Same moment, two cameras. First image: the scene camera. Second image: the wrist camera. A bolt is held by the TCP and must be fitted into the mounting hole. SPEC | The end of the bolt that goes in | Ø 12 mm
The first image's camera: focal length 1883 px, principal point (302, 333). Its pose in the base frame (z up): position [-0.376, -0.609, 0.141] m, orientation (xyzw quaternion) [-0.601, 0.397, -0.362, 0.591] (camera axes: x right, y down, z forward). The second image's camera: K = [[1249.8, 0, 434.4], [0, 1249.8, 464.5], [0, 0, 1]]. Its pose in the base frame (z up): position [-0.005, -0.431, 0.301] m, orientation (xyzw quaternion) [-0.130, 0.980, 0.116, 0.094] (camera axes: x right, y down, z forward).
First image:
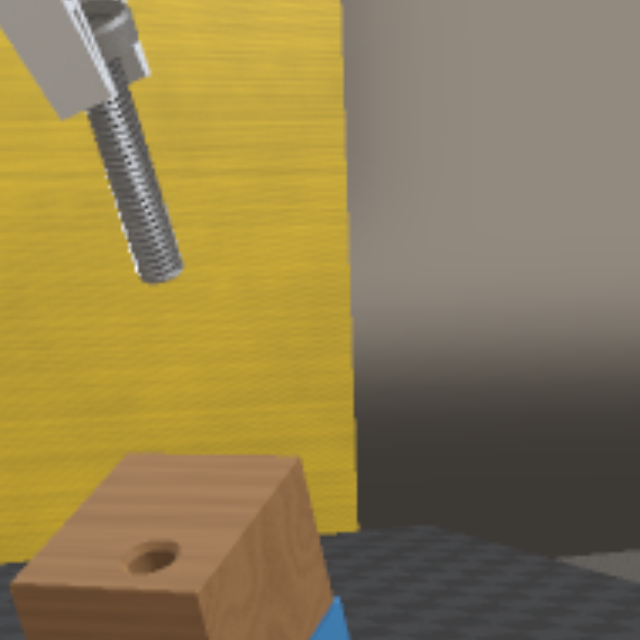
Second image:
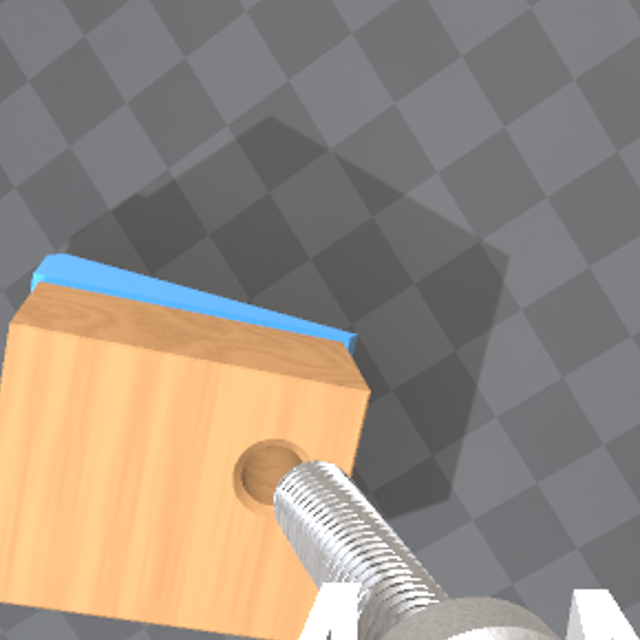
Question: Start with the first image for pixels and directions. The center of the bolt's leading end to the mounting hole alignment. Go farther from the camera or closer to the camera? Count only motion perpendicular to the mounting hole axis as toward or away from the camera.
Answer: Farther
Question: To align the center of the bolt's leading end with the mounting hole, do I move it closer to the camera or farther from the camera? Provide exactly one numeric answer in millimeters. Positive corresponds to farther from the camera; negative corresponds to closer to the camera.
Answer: 8.8
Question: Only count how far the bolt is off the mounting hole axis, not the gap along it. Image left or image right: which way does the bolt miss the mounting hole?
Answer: Image right
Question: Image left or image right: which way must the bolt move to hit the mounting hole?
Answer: Image left
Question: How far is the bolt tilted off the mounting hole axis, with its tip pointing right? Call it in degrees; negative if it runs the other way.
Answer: 3.0
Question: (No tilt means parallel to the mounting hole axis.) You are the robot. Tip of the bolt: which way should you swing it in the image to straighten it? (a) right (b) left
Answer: b
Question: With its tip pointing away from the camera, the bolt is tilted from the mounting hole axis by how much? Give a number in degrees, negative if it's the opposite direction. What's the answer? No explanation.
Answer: 7.1
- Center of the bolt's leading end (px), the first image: (161, 272)
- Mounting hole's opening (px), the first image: (149, 556)
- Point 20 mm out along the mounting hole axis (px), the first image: (132, 493)
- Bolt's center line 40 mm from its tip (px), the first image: (117, 131)
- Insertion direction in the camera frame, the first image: [0.20, 0.89, 0.40]
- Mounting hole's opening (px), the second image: (274, 478)
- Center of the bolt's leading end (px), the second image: (313, 499)
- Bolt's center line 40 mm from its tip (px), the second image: (394, 614)
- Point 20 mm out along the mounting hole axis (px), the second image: (281, 510)
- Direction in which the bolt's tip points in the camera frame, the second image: [-0.31, -0.30, 0.90]
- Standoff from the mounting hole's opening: 82.1 mm
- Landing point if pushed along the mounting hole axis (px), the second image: (275, 367)
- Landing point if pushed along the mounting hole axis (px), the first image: (232, 550)
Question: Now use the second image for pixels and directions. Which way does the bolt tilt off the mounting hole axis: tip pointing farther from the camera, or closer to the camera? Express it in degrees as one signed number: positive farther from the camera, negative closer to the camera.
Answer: -2.0
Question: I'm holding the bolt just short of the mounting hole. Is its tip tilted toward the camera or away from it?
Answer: Toward the camera.
